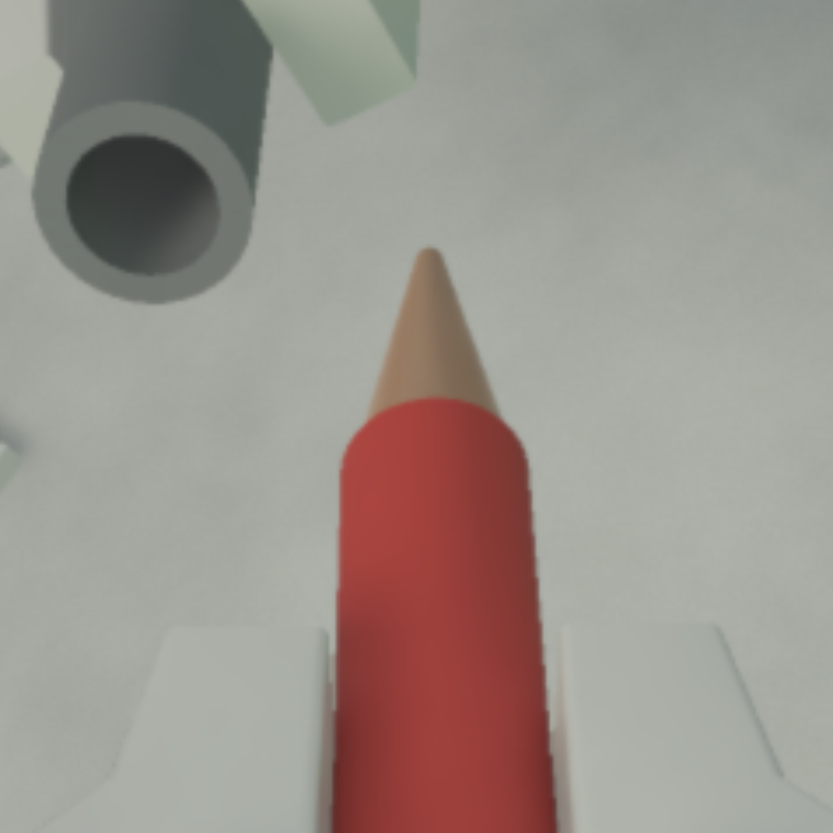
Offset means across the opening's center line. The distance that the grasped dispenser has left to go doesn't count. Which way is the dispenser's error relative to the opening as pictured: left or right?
Right
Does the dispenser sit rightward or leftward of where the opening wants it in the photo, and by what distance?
Rightward, 21 mm
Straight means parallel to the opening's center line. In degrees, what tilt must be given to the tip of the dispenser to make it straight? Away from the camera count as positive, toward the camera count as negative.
+2°
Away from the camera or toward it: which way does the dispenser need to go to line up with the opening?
toward
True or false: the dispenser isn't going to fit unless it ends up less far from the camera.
True
